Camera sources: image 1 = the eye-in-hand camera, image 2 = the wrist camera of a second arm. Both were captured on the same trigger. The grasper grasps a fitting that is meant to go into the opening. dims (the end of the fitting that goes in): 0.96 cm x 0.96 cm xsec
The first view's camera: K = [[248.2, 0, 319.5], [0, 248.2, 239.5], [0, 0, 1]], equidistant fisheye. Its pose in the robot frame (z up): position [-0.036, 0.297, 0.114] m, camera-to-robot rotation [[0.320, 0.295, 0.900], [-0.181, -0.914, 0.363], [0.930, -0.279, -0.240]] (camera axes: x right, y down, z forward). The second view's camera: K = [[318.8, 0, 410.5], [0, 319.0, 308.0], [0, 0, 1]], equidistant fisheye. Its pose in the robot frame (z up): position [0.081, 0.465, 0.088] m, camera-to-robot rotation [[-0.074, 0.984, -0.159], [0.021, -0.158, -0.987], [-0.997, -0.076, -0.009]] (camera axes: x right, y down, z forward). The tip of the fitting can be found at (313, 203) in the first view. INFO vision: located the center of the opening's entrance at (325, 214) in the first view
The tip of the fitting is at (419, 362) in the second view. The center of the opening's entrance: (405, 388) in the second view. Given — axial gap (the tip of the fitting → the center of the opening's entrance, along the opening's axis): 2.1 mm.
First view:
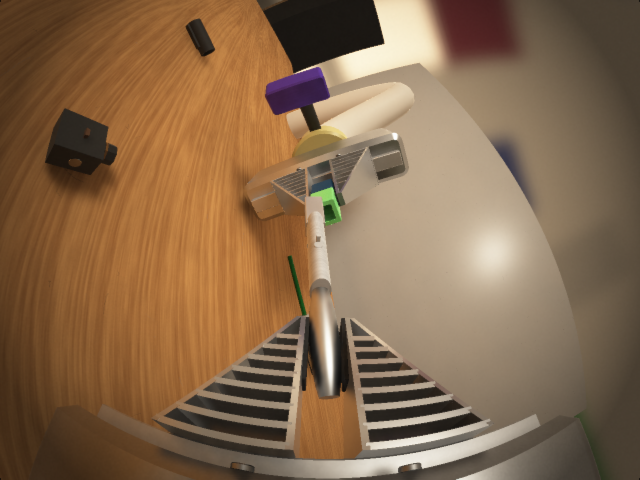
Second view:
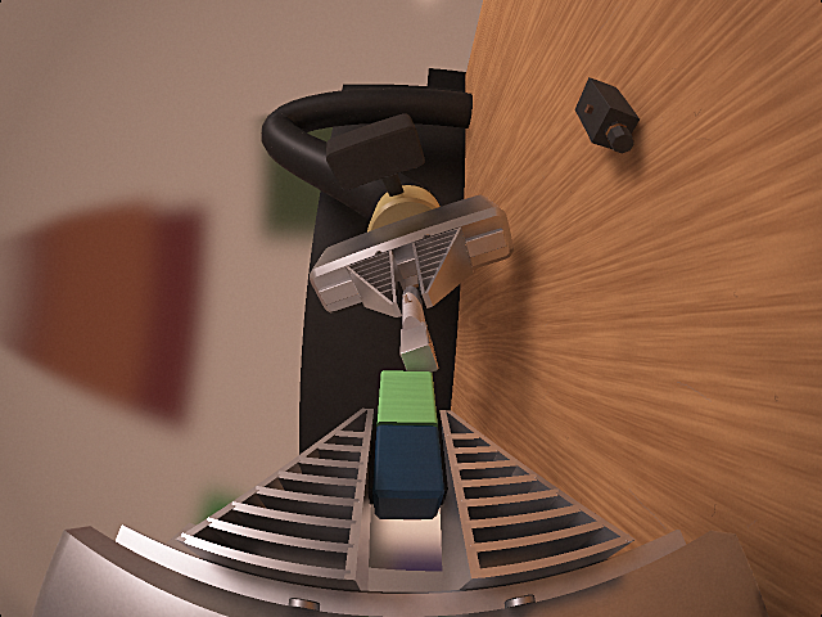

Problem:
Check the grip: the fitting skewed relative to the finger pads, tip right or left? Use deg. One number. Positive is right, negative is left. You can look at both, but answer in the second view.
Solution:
5
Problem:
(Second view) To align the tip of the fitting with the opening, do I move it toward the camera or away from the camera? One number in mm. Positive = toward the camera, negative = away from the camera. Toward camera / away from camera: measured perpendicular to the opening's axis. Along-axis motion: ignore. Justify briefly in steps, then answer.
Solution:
The second view: tip at (419, 362), opening at (405, 388)
The first view: tip at (313, 203), opening at (325, 214)
Let g be the gap along the axis, d the offset away from the second view's camera, and s the offset to the right in the second view
s ≈ 4.6 mm
In the second view it looks 8.1 mm out along the axis: 0.7 g - 0.71 d + 0.02 s = 8.1
In the first view it looks -6.2 mm out along the axis: 0.42 g + 0.88 d + 0.23 s = -6.2
Solving: g = 2.1 mm, d = -9.2 mm
Answer: -9.2
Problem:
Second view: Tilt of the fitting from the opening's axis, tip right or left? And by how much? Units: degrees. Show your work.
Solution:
Tip at (419, 362)
50 mm back along its center line: (414, 315)
If it were straight, that would be at (414, 288)
The difference has a component of 1.5 px left
At about 2.24 px/mm, that's 1.5 / 2.24 = 0.7 mm
Its rear end leans asin(0.7 / 50) = 1° that way, so its tip points right
Answer: right, 1 degree
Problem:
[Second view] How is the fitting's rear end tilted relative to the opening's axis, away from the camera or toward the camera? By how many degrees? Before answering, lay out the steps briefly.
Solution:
Tip at (419, 362)
50 mm back along its center line: (414, 315)
If it were straight, that would be at (414, 288)
The difference has a component of 25.4 px away from the camera
At about 1.96 px/mm, that's 25.4 / 1.96 = 13.0 mm
Its rear end leans asin(13.0 / 50) = 15° that way, so its tip points toward the camera
Answer: away, 15 degrees
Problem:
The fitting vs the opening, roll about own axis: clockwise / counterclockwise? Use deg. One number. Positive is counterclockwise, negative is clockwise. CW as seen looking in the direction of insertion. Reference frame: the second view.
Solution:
-22
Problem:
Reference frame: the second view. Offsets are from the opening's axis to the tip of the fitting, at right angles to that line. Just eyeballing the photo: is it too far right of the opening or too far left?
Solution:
It's too far right.
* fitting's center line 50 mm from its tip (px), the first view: (318, 274)
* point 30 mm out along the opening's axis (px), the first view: (325, 240)
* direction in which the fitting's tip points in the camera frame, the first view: [-0.07, -0.70, 0.71]
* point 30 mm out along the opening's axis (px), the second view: (405, 335)
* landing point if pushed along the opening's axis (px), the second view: (419, 366)
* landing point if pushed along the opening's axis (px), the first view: (313, 201)
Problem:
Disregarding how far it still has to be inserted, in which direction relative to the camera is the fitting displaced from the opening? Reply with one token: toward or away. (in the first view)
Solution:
toward
